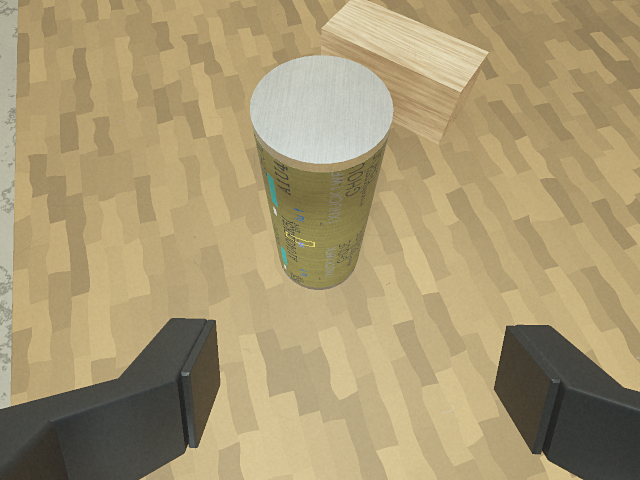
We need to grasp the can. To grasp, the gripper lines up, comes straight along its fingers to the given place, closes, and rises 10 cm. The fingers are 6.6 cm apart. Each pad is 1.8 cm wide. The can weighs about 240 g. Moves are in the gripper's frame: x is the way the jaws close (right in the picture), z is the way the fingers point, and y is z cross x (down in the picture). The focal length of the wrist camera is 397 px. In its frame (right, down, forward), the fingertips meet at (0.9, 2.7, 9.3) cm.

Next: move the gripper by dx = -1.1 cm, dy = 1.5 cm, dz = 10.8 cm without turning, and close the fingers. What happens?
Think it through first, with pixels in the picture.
Open fingertips: (252, 248) and (382, 251)
Their height above the table: 6.2 cm
Way in: clear.
The fingers overlap it by 0.9 cm from their tips.
They meet a corner or a slope.
That's too steep for friction to hold.
Answer: It slips out as the fingers close.

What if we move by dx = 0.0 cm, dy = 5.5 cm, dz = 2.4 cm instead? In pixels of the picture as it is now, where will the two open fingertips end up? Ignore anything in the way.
(246, 448) and (441, 451)

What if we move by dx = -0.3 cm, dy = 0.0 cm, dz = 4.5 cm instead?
(242, 274) and (435, 278)

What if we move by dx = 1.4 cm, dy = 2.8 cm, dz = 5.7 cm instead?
(294, 327) and (461, 330)
